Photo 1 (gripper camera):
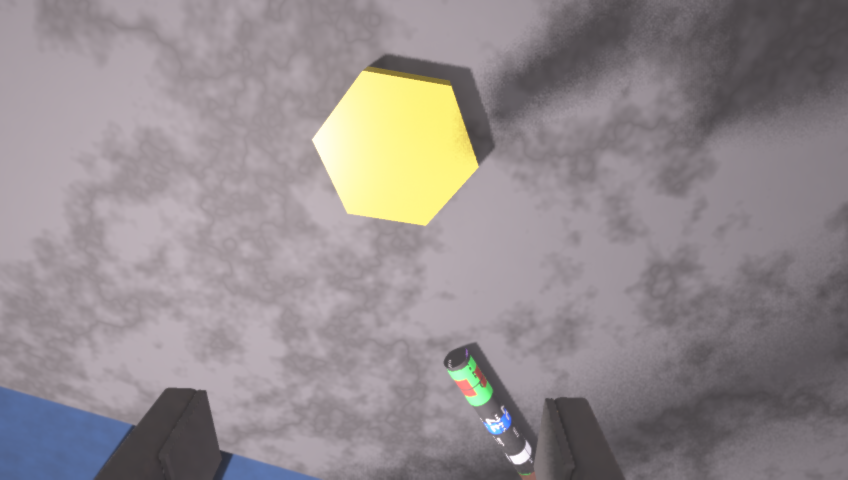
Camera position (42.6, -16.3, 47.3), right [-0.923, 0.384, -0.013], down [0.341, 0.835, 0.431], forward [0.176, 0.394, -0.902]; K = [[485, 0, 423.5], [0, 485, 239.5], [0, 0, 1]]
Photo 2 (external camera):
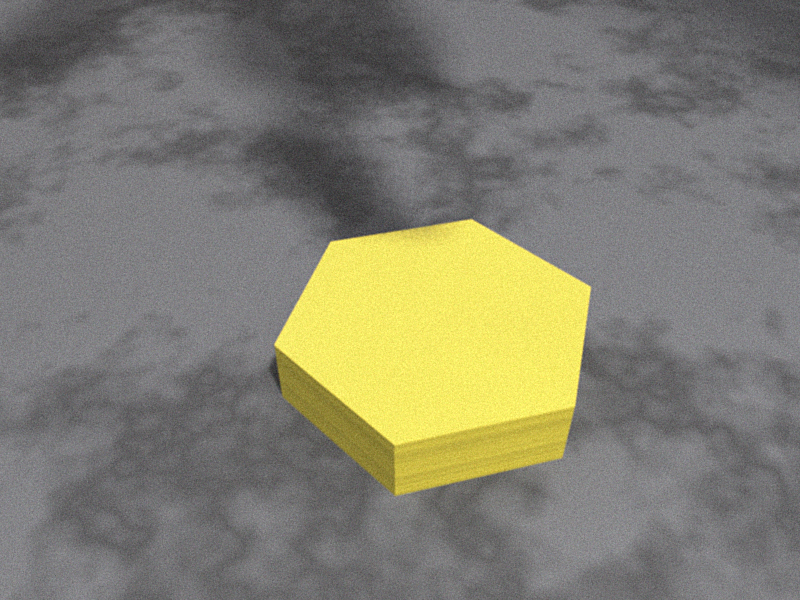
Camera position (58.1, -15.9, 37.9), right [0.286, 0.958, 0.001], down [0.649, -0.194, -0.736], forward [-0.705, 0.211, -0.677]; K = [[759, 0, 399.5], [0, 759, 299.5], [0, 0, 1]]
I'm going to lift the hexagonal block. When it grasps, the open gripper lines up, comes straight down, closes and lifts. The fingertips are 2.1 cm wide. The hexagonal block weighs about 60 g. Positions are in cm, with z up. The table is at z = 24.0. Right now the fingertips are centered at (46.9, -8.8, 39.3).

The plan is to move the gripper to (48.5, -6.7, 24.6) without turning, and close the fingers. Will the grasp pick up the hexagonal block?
No
